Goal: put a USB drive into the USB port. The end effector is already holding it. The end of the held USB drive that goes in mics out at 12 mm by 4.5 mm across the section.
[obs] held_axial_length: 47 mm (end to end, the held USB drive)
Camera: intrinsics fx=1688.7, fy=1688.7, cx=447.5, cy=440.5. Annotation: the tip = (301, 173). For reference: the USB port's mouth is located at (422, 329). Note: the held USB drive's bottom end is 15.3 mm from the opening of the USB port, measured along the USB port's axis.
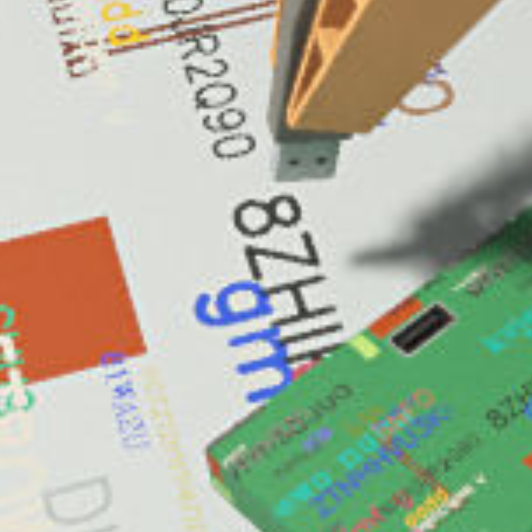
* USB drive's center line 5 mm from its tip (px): (304, 155)
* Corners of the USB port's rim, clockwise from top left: (389, 339), (437, 303), (456, 318), (407, 355)
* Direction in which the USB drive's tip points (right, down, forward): [-0.19, 0.56, 0.81]
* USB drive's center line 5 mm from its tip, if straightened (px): (299, 155)
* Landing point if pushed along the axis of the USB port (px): (307, 225)
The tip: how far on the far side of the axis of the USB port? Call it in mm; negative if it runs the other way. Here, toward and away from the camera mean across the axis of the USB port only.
28.1
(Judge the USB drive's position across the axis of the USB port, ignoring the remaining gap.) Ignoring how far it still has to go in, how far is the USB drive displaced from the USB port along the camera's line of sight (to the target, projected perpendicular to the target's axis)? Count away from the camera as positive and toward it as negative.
+28.1 mm
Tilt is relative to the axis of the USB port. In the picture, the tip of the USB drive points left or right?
left
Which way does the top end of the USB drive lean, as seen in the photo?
Right
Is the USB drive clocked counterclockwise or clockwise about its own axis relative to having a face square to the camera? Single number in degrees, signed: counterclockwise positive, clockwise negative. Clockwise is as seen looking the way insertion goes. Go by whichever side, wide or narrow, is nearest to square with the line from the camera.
20
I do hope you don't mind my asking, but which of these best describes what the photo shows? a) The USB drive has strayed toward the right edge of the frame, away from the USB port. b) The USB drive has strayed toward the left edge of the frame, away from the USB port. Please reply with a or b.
b
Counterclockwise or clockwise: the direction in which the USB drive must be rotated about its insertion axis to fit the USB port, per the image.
counterclockwise
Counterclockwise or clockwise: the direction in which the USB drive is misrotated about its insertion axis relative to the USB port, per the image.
clockwise
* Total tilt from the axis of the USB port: 11 degrees
